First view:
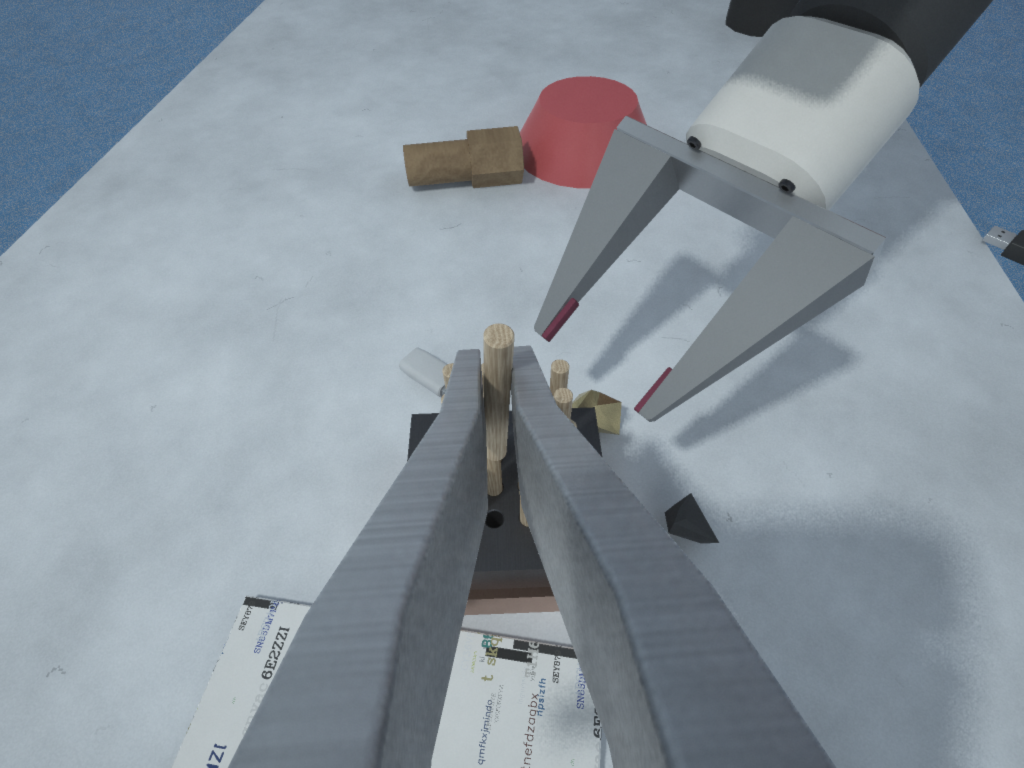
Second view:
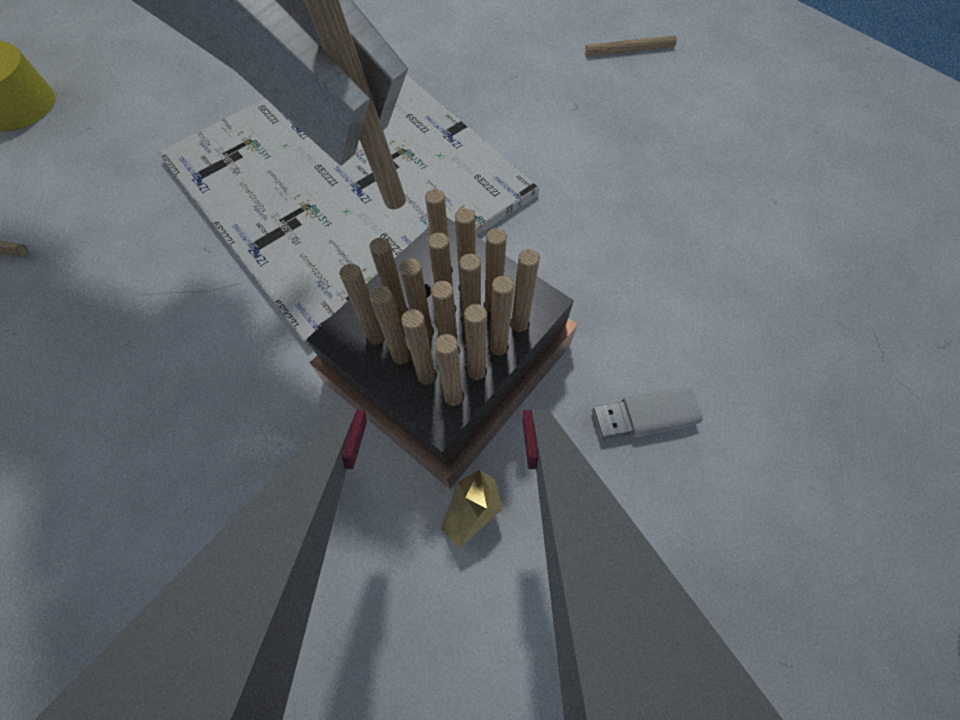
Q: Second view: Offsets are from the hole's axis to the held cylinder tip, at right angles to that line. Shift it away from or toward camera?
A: Away

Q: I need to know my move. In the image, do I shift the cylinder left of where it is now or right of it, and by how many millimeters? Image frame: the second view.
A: Right of it, 2 mm

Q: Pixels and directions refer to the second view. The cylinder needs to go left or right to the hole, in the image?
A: Right

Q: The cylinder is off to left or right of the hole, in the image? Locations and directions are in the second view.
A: Left

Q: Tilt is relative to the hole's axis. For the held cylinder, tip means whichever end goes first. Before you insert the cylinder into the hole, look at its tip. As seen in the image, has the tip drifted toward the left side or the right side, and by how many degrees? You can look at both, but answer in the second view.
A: The right side, 6 degrees

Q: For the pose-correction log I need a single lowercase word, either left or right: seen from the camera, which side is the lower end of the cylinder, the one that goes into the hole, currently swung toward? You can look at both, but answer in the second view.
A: right

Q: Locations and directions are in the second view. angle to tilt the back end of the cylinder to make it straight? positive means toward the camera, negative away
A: +3°

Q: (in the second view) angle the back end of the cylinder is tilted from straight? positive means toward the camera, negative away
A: -3°

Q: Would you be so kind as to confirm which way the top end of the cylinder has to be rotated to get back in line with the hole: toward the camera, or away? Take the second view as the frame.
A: Toward
